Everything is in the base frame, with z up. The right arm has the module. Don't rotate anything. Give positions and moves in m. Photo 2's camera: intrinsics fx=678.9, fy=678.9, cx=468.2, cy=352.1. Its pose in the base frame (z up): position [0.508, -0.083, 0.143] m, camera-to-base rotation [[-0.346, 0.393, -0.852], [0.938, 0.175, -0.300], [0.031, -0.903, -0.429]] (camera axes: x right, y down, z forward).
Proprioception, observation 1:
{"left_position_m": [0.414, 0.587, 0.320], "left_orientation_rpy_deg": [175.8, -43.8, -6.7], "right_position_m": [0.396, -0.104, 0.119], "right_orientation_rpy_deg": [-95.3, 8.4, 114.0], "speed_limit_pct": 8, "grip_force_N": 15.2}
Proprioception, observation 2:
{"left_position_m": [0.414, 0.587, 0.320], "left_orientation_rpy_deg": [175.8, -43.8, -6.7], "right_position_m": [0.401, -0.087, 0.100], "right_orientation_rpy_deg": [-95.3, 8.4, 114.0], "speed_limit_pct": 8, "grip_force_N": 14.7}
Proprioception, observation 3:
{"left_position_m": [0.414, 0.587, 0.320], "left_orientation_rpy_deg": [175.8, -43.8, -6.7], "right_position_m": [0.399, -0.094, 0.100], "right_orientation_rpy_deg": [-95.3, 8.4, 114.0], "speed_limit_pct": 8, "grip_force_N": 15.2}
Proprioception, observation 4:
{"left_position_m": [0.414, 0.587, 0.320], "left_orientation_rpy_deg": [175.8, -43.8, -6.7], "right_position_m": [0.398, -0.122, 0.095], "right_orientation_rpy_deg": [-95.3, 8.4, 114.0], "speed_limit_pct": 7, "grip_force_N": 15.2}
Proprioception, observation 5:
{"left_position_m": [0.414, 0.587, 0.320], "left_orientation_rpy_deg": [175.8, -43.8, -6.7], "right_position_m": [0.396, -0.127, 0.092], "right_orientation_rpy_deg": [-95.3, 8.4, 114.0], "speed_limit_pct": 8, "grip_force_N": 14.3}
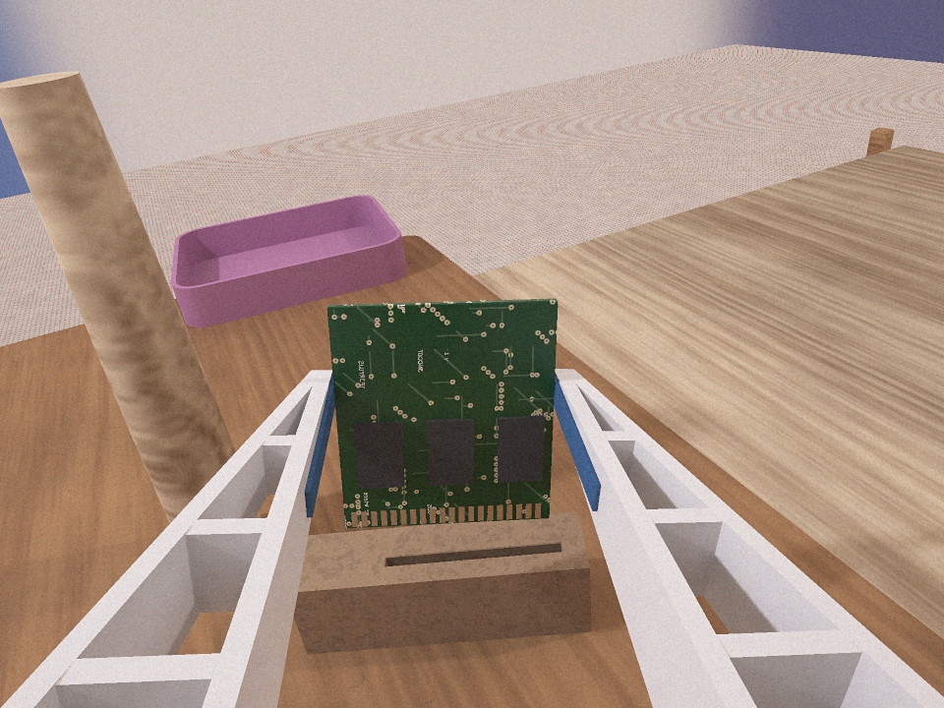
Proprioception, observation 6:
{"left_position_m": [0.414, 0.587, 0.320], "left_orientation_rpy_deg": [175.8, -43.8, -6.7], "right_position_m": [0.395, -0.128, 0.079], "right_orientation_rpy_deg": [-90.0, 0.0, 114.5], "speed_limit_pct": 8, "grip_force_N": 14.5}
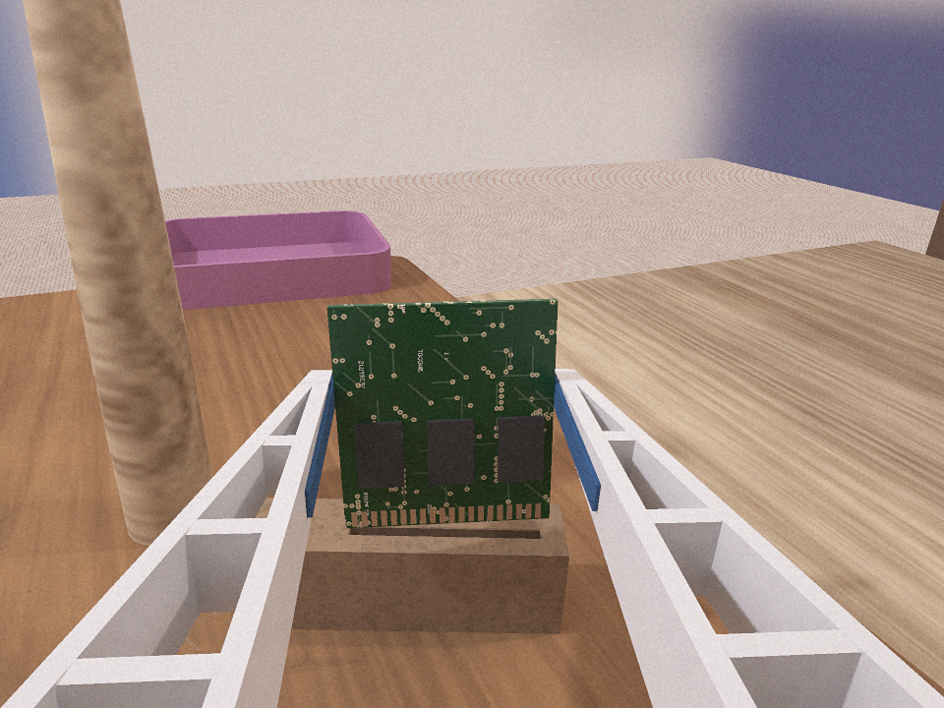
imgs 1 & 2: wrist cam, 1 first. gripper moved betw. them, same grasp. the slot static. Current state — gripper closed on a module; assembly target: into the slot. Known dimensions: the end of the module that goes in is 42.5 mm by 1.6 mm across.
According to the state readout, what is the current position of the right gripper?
[0.395, -0.128, 0.079]
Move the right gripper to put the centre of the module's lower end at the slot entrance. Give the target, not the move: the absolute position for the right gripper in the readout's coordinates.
[0.386, -0.132, 0.068]
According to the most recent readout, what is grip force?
14.5 N
